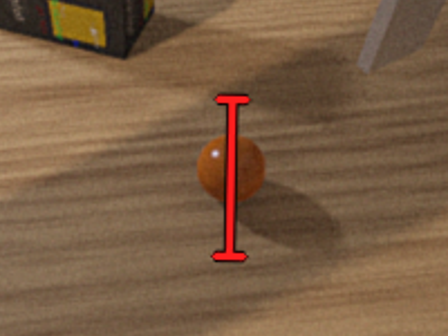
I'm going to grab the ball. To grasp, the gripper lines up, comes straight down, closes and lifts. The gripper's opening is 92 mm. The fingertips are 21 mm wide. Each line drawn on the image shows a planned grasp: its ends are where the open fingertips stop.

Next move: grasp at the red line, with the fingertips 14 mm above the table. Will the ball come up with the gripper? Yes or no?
Yes
